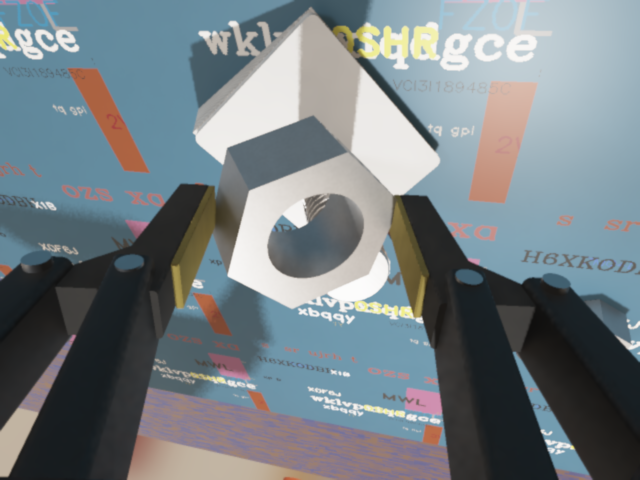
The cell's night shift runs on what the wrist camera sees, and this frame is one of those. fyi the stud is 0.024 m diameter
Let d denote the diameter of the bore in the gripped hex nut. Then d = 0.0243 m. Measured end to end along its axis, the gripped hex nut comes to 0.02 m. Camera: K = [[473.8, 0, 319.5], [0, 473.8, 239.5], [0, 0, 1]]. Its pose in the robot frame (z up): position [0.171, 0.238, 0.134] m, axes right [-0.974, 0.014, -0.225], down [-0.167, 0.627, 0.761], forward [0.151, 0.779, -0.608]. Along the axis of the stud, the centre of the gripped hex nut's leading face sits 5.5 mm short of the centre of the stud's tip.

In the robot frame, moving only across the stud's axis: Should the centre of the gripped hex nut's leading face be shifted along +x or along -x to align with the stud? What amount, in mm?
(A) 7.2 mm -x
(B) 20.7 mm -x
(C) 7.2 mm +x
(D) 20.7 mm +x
B
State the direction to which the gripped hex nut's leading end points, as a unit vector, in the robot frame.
[0.57, 0.20, -0.80]
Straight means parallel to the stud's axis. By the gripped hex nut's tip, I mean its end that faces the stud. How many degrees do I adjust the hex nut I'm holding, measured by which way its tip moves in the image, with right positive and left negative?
13°
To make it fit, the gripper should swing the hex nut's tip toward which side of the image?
Right
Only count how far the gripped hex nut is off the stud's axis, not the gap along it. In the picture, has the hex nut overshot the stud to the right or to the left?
It has overshot to the left.
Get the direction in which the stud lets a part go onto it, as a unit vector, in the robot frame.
[0.34, 0.32, -0.89]
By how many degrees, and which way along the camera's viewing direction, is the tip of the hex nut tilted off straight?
9° toward the camera
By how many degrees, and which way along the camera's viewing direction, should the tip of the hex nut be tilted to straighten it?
9° away from the camera
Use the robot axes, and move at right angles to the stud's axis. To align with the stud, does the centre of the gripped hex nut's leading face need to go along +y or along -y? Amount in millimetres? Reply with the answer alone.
+y, 31.7 mm
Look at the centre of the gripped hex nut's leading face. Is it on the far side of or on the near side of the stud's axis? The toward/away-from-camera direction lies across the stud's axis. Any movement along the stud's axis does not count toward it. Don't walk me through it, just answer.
Near side
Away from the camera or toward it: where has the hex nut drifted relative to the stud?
Toward it
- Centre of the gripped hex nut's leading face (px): (288, 193)
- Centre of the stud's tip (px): (354, 274)
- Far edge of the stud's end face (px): (359, 299)
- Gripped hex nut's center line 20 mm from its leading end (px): (316, 237)
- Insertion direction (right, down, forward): [-0.12, -0.53, 0.84]
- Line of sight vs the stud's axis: 38 deg
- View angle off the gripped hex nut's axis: 37 deg
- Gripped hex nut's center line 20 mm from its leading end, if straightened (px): (294, 233)
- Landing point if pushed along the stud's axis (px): (287, 184)
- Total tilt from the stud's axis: 16 deg
